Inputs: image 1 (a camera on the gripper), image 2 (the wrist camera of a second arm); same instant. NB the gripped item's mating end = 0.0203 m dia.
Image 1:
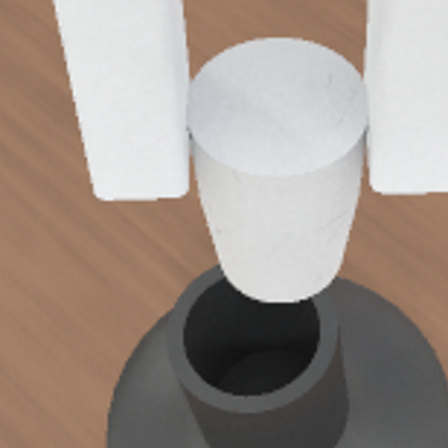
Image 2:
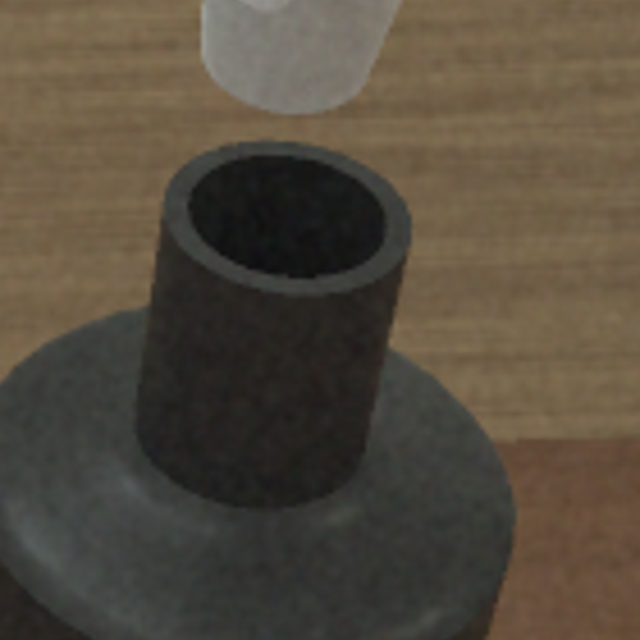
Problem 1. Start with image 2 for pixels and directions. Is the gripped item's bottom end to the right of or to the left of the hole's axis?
Left
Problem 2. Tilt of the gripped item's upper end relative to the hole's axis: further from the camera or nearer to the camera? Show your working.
If it were straight, the gripped item would be seen about 56° from end-on
It's seen about 49° from end-on
Its upper end leans 56 - 49 = 7° nearer to the camera, so its leading end points further from the camera
Answer: Nearer
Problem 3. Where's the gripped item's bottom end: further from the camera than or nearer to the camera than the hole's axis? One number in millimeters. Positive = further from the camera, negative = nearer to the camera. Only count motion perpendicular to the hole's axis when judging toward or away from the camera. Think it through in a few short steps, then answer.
Image 2: leading end at (285, 55), hole at (287, 214)
Image 1: leading end at (280, 251), hole at (251, 332)
Let g be the gap along the axis, d the offset away from image 2's camera, and s the offset to the right in image 2
s ≈ -3.0 mm
In image 2 it looks 15.5 mm out along the axis: 0.79 g + 0.61 d = 15.5
In image 1 it looks 6.8 mm across the axis (right is positive): -0.97 d - 0.24 s = 6.8
Solving: g = 24.5 mm, d = -6.3 mm
Answer: -6.3
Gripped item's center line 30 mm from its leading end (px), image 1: (277, 105)
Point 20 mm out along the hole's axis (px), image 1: (233, 271)
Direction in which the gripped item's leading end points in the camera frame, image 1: [-0.01, 0.48, 0.88]
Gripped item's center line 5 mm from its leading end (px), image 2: (293, 17)
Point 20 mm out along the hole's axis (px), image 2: (315, 60)
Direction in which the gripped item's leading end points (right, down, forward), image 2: [-0.03, 0.64, 0.76]
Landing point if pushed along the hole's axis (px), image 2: (252, 246)
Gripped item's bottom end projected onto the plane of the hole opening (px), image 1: (296, 327)
